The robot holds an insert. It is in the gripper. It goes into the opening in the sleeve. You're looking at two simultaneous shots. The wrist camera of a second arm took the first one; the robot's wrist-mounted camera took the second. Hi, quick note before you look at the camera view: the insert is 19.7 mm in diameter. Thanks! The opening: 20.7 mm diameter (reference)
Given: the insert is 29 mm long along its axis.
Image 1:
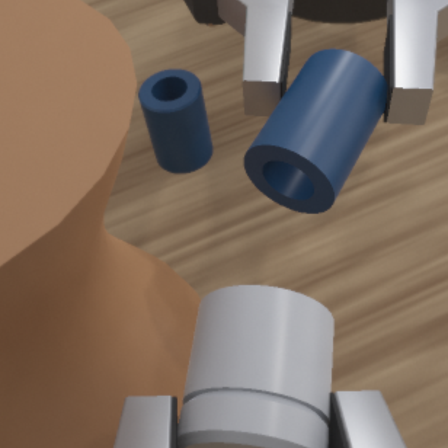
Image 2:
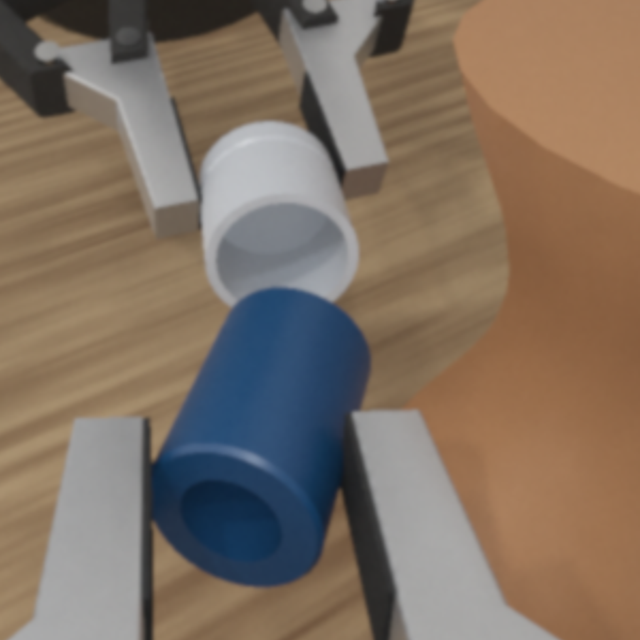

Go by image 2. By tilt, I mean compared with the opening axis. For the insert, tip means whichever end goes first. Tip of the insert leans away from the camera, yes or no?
Yes
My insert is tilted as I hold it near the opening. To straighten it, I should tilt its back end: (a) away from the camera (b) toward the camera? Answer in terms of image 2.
a
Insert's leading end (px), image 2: [295, 351]
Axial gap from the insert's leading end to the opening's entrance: 27.0 mm
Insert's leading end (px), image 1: [287, 180]
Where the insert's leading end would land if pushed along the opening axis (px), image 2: [272, 234]
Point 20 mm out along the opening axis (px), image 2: [299, 343]
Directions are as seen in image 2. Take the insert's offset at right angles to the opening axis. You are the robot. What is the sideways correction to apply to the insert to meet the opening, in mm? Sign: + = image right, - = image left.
+0.7 mm
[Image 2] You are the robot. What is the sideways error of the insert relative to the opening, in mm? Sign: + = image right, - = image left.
-0.7 mm
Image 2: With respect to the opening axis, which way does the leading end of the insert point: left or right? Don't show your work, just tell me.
Right
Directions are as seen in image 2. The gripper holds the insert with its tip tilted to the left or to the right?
The tip is tilted to the right.
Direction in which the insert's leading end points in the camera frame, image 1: [-0.49, 0.73, -0.47]
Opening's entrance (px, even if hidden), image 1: [265, 317]
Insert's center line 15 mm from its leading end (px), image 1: [319, 127]
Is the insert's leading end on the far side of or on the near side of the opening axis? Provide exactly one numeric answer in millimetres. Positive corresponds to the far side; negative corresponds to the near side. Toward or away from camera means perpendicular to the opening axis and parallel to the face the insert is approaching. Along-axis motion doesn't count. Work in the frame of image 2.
-5.0
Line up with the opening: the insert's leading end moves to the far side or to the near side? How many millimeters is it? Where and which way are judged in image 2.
5.0 mm to the far side
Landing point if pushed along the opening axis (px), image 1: [274, 306]
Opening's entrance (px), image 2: [282, 259]
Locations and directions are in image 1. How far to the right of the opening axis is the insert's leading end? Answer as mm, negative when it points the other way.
1.4
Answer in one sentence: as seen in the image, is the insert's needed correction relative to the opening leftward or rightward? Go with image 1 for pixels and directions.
Its needed correction is leftward.
